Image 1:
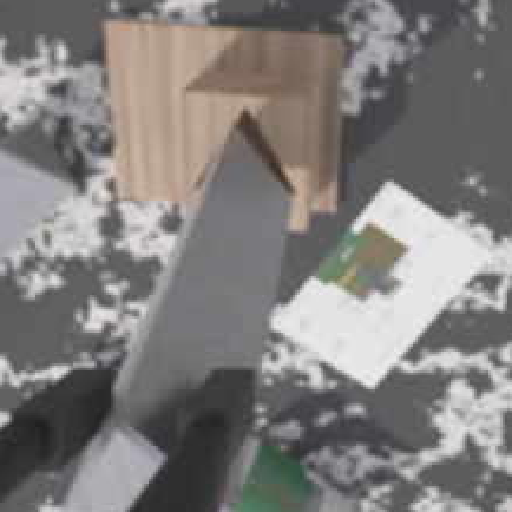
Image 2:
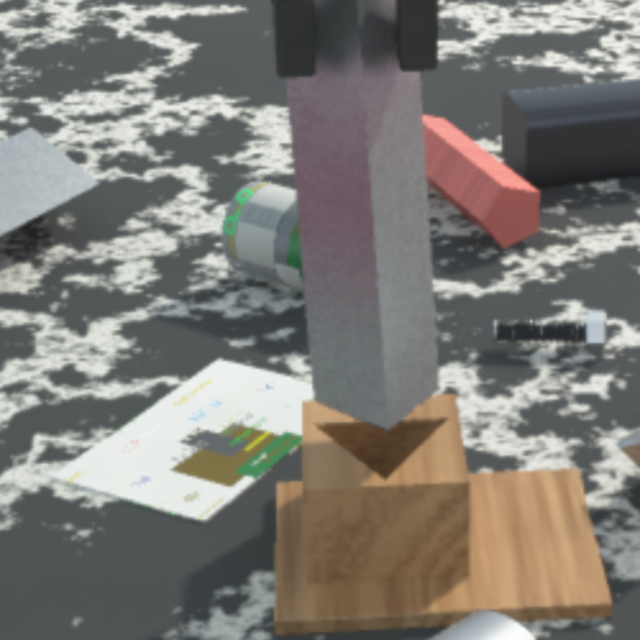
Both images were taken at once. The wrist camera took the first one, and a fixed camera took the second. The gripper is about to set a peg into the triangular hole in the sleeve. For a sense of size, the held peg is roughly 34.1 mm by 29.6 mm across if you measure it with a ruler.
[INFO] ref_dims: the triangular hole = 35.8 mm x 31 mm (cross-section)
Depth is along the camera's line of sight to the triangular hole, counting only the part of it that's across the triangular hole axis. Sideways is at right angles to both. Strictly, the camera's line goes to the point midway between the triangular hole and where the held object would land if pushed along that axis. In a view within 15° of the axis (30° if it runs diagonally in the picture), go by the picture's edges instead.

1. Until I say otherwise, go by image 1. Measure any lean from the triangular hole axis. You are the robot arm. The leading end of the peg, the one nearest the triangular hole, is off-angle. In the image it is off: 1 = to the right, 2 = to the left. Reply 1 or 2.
2

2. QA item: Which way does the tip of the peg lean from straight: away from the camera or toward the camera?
The tip leans 8° toward the camera.

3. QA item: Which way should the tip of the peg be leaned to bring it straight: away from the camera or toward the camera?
The tip should be leaned 8° away from the camera.

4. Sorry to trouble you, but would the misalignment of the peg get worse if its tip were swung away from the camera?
No

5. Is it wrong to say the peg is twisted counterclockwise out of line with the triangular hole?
No

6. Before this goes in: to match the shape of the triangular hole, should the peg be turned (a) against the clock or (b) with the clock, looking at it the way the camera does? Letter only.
b

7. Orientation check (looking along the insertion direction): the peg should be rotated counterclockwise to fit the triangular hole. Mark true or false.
False
